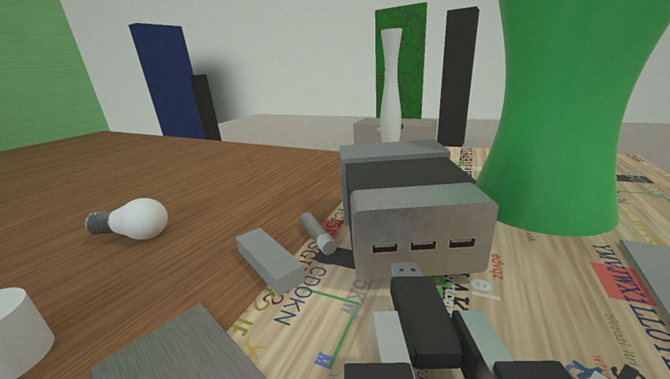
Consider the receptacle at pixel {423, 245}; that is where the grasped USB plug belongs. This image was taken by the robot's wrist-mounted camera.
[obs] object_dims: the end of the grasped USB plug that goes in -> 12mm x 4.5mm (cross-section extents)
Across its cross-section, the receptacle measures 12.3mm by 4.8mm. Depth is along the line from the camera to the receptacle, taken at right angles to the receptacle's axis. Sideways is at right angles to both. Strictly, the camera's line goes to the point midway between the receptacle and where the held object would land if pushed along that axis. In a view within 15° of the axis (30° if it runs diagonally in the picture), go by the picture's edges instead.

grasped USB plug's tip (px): x=403, y=265
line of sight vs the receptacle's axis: 39°
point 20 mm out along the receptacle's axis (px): x=437, y=273
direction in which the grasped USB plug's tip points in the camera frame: [-0.01, -0.40, 0.92]

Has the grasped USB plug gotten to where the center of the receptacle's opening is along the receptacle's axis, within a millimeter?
no
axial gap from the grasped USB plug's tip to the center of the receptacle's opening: 8 mm
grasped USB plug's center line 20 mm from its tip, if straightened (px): x=415, y=297
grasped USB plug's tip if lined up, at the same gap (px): x=428, y=255
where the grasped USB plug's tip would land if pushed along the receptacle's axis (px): x=400, y=256

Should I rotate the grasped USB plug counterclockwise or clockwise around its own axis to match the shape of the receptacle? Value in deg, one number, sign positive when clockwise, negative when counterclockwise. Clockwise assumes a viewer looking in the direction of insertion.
-4

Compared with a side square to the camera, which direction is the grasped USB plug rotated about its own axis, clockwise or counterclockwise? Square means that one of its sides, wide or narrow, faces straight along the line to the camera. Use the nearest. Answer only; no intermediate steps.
clockwise

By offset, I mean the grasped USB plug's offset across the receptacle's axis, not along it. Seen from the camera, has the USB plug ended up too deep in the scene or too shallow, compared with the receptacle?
Too deep

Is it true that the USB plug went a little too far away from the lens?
Yes
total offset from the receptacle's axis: 12 mm
